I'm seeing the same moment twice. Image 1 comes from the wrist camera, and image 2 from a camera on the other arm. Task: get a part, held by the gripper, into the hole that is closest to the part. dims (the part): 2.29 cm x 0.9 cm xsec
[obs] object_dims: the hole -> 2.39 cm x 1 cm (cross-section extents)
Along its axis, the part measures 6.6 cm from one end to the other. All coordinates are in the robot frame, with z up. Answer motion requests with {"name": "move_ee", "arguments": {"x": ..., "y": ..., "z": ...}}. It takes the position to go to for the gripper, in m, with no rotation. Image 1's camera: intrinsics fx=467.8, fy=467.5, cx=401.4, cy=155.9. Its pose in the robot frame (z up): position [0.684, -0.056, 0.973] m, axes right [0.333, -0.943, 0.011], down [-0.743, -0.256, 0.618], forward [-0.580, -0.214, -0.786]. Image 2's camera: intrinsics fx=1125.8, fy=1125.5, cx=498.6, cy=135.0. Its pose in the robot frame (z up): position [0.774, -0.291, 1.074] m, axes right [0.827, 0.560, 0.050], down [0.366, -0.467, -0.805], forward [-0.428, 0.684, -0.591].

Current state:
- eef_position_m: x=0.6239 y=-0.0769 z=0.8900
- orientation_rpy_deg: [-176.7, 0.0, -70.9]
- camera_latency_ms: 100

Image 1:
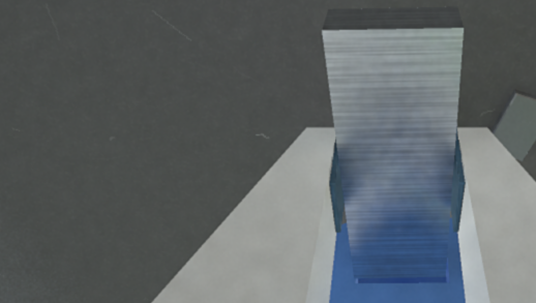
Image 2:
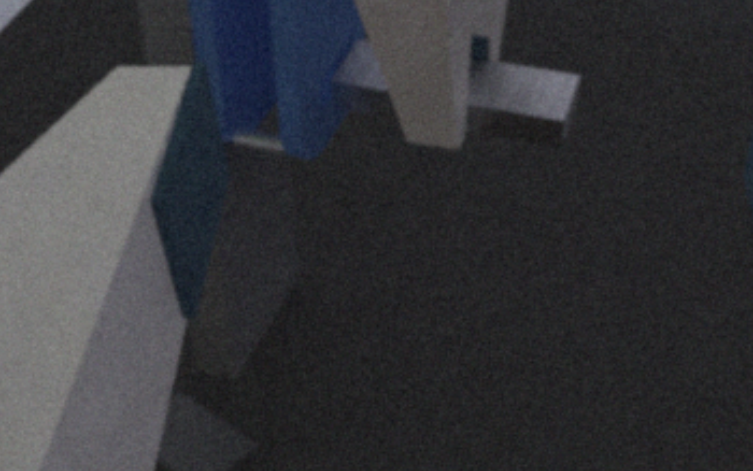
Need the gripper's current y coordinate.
-0.0769 m
